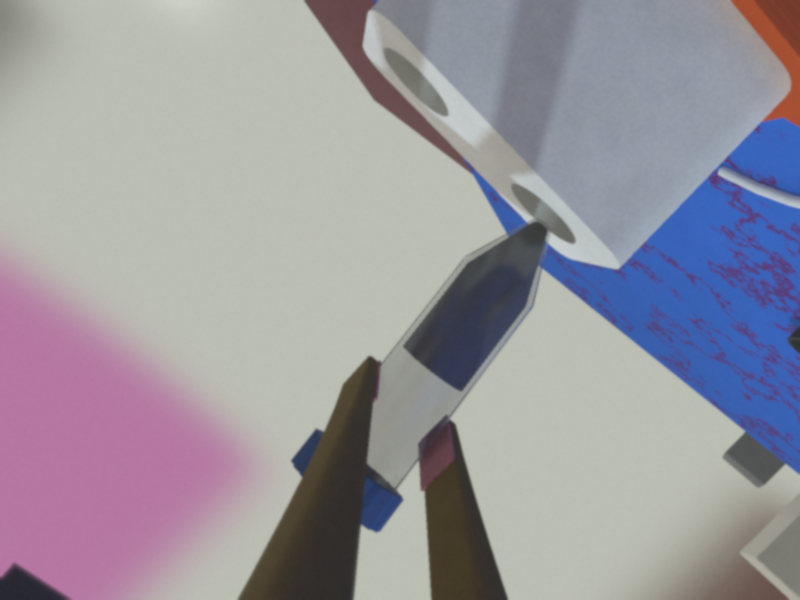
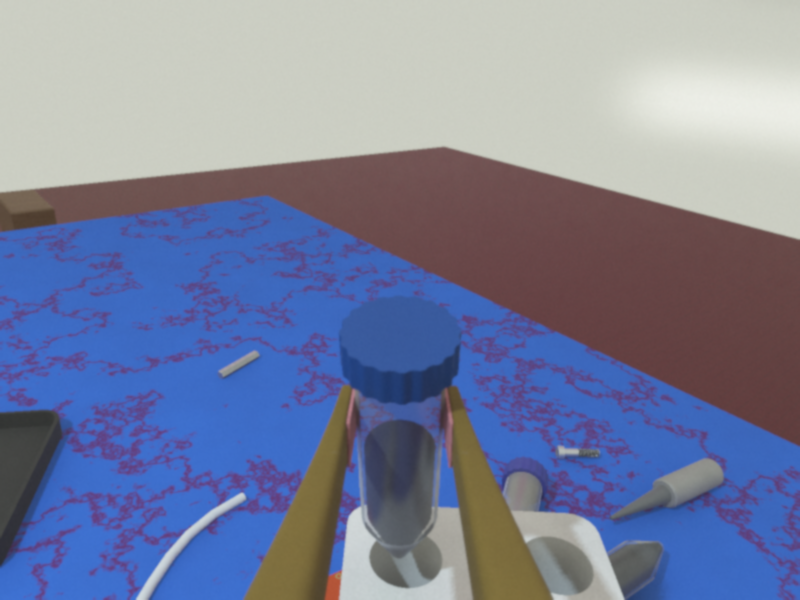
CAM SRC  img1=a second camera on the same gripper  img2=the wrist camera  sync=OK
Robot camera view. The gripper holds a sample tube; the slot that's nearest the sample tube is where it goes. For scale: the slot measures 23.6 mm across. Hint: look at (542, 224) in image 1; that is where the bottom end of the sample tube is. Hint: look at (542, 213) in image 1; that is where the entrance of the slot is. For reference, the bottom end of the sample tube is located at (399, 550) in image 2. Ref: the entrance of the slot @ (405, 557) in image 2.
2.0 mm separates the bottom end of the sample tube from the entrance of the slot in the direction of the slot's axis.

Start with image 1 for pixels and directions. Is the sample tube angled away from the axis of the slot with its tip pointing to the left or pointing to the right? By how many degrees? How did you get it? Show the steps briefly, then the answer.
Tip at (542, 224)
50 mm back along its center line: (432, 368)
If it were straight, that would be at (416, 355)
The difference has a component of 19.2 px to the right
At about 3.71 px/mm, that's 19.2 / 3.71 = 5.2 mm
Its tail end leans asin(5.2 / 50) = 6° that way, so its tip points to the left
So: Left, 6°
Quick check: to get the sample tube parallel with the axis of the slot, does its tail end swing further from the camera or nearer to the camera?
Further
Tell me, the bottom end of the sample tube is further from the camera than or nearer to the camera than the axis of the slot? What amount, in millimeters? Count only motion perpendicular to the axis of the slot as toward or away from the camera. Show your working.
Image 1: tip at (542, 224), slot at (542, 213)
Image 2: tip at (399, 550), slot at (405, 557)
Let g be the gap along the axis, d the offset away from image 1's camera, and s the offset to the right in image 1
s ≈ 2.0 mm
In image 1 it looks 2.3 mm out along the axis: 0.98 g + 0.21 d = 2.3
In image 2 it looks 1.9 mm out along the axis: 0.68 g + 0.69 d - 0.24 s = 1.9
Solving: g = 2.0 mm, d = 1.4 mm
So: Further, 1.4 mm
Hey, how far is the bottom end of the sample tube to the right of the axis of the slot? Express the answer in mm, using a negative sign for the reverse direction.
2.0
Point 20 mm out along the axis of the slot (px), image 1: (491, 267)
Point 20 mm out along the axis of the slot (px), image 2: (410, 509)
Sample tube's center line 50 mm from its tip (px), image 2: (399, 446)
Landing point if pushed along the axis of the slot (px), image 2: (398, 554)
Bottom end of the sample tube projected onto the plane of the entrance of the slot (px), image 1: (547, 219)
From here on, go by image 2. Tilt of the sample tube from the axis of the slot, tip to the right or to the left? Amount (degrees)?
Right, 2°
